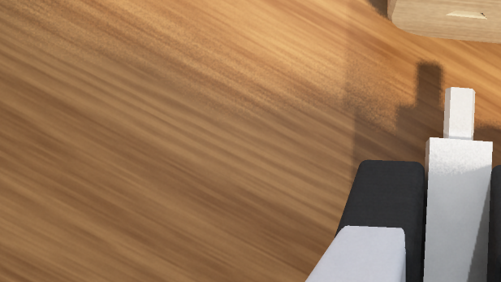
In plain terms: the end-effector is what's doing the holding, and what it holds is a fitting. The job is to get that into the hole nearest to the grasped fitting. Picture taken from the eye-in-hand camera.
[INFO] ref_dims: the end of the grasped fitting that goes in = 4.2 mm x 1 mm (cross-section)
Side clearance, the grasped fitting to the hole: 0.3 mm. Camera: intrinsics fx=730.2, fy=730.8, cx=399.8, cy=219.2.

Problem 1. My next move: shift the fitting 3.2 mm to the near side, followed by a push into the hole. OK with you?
Yes. It's already straight, so go ahead.
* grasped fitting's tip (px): (461,88)
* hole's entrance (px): (467,14)
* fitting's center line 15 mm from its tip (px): (456,198)
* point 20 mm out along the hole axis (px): (461,163)
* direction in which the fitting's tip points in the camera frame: [0.05, -0.99, 0.09]
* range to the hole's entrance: 10.1 cm
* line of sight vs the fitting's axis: 75 degrees
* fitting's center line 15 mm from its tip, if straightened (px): (456,198)
